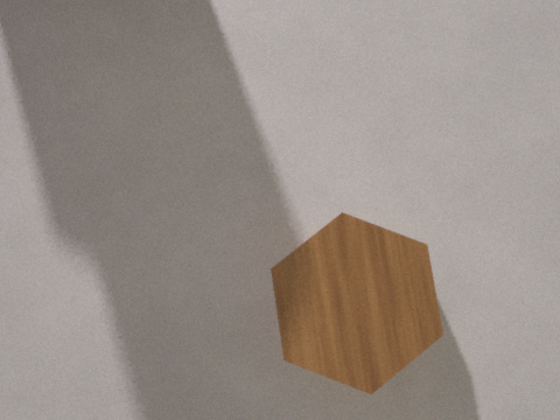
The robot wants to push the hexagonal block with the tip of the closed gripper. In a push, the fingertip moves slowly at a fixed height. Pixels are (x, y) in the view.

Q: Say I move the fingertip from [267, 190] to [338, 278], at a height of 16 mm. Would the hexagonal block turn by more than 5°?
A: No
